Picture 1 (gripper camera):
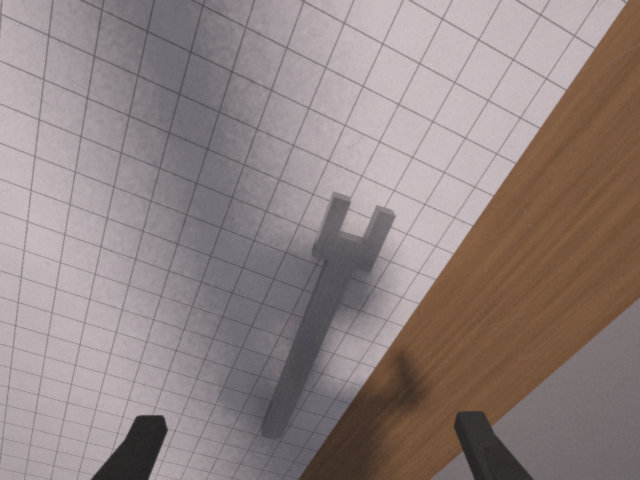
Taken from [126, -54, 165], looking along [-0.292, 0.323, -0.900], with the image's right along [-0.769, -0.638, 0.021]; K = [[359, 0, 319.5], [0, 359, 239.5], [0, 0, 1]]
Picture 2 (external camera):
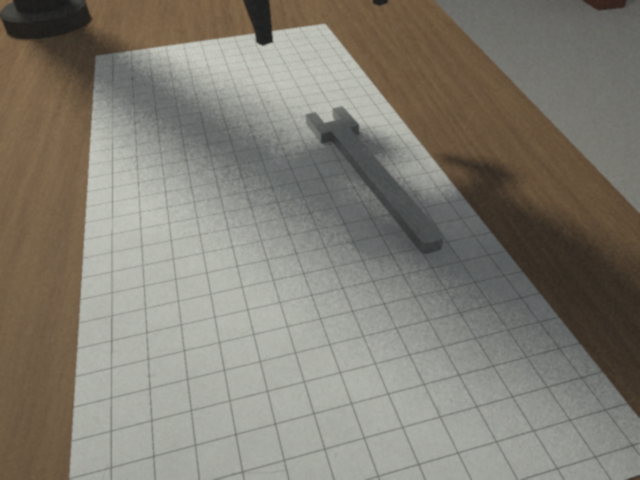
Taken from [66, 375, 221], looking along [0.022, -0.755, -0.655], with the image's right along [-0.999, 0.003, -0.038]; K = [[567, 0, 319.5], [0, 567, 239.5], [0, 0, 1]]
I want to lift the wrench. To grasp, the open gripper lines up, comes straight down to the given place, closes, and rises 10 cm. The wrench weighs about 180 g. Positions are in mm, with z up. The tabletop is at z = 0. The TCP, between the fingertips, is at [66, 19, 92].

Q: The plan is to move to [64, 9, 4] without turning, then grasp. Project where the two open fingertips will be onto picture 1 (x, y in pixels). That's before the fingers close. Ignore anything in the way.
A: [242, 257] and [409, 257]

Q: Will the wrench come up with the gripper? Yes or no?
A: Yes

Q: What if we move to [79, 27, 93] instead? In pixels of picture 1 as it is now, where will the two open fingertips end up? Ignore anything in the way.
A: [112, 422] and [405, 418]

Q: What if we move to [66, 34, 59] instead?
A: [178, 367] and [395, 365]

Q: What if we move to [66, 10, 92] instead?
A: [182, 405] and [478, 402]

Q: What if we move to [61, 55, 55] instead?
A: [167, 394] and [367, 392]

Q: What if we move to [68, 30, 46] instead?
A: [190, 335] and [392, 333]
